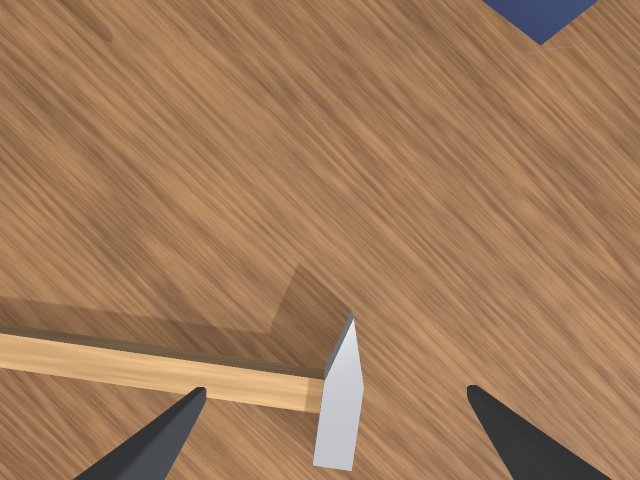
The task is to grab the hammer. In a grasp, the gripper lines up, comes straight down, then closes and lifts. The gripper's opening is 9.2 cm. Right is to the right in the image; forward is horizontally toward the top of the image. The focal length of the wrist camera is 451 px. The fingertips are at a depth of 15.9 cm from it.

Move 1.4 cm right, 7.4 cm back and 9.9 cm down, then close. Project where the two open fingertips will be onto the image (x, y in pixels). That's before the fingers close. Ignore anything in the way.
[279, 448] and [437, 448]

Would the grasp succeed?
Yes
